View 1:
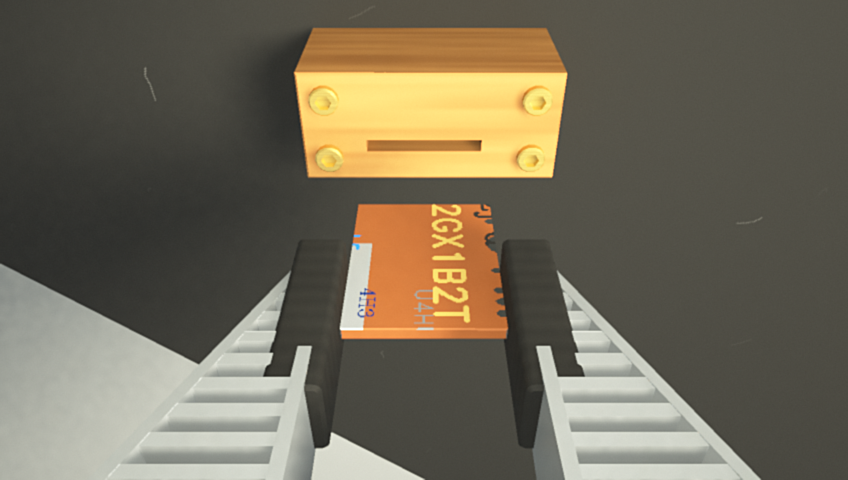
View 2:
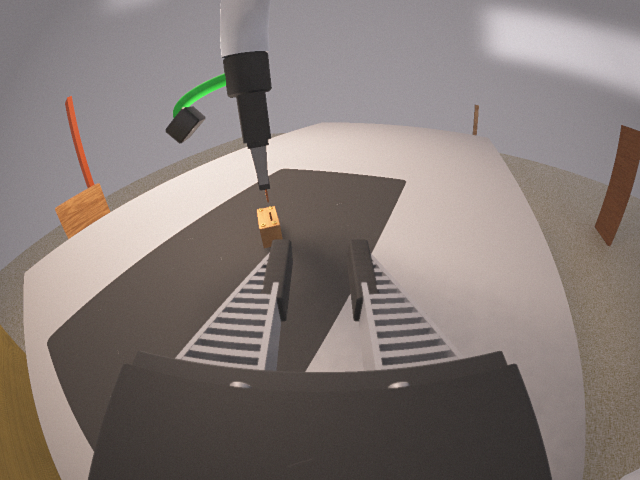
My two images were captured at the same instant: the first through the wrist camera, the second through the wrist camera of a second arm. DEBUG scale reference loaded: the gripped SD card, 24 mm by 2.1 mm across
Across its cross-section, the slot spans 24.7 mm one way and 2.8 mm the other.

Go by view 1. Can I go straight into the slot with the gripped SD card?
Yes. It's lined up and straight, so guide it straight in.
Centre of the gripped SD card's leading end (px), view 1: (424, 208)
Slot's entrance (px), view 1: (424, 145)
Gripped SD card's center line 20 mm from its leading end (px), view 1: (424, 279)
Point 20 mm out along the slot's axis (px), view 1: (424, 196)
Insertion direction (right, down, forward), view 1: [0.00, -0.60, 0.80]
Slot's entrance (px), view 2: (270, 216)
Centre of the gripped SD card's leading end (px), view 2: (267, 198)
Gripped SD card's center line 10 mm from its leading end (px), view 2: (266, 191)
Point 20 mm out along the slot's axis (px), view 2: (268, 201)
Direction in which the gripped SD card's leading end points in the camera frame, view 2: [0.07, 0.83, 0.55]
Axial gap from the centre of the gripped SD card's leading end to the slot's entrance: 24 mm
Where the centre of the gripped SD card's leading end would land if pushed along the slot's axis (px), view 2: (270, 216)
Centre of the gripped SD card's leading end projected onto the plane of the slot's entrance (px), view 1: (424, 145)
